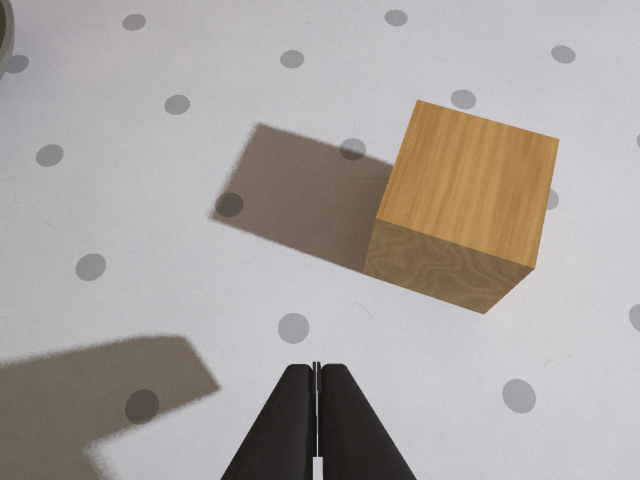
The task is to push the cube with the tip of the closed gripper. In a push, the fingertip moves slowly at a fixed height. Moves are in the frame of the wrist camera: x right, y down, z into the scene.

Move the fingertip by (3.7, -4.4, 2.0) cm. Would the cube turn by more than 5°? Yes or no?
No

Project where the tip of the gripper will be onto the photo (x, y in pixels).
(440, 221)

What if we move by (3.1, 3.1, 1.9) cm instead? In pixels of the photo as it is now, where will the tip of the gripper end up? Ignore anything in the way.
(421, 477)

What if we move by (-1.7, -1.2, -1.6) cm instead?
(242, 361)

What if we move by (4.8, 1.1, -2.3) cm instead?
(543, 475)
